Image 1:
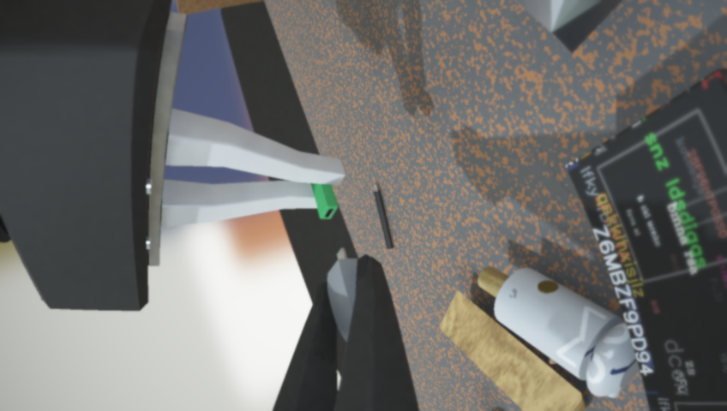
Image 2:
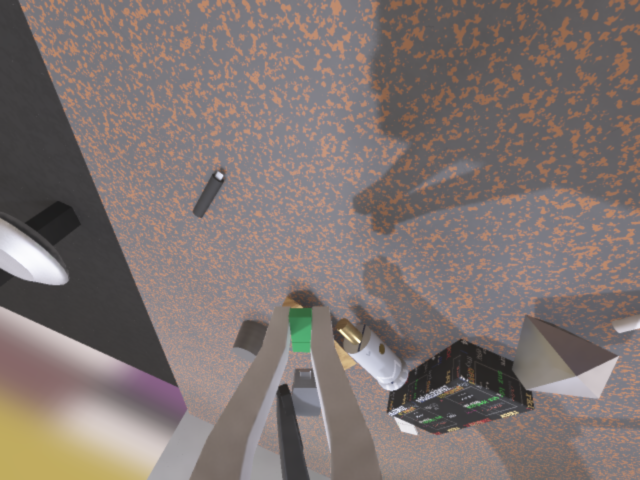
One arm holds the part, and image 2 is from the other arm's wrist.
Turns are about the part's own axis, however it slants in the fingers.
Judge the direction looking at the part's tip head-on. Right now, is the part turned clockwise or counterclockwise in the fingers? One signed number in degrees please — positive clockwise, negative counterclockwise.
22.8

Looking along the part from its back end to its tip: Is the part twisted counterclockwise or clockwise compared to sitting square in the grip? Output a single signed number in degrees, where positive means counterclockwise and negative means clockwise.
22.8

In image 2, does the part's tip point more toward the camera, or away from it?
Toward

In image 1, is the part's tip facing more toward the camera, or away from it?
Away
